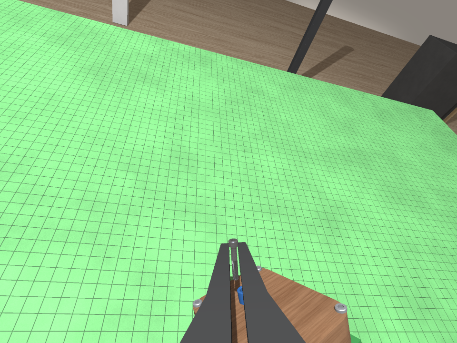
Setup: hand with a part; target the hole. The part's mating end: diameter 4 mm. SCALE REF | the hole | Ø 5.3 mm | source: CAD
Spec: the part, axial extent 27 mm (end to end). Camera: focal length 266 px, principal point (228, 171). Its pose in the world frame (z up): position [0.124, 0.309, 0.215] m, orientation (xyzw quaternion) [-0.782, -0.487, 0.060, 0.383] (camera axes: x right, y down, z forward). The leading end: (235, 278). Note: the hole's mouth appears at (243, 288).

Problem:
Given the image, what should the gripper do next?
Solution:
Swing the part's tail end 7° left, pivoting on its leading end. Shift the part 3.9 mm right and 2.1 mm to the far side. Then slide it straight in.
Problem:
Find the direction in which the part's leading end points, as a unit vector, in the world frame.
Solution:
[0.67, -0.09, -0.73]
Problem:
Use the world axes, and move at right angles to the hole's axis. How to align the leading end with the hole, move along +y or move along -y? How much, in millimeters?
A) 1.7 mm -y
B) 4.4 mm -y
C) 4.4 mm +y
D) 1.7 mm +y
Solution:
C
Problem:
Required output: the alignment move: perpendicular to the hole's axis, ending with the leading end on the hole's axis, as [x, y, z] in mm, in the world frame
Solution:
[0.1, 4.4, 0.1]
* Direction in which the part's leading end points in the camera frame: [0.07, 0.99, 0.15]
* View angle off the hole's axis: 59°
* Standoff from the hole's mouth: 9.4 mm
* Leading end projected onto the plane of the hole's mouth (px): (238, 291)
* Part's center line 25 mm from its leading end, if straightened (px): (228, 243)
